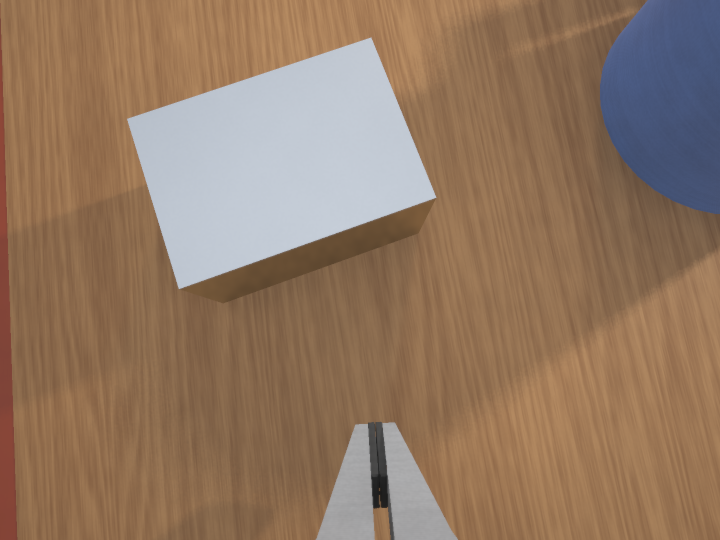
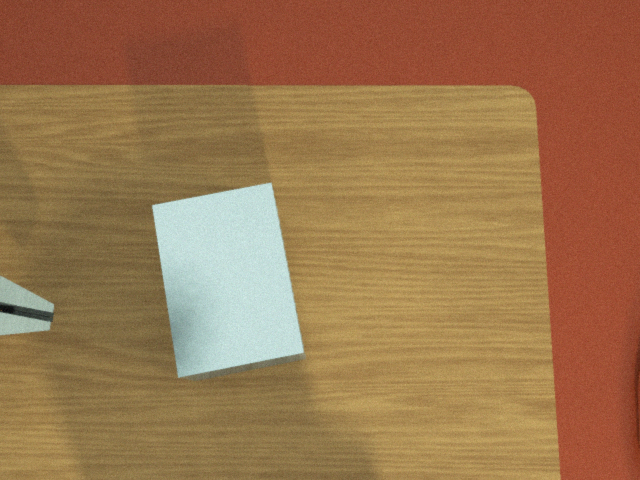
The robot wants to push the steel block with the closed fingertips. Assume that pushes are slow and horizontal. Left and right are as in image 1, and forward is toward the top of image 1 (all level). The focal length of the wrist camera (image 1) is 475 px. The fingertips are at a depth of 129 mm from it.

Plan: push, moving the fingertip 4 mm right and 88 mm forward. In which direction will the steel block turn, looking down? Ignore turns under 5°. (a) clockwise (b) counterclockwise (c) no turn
b
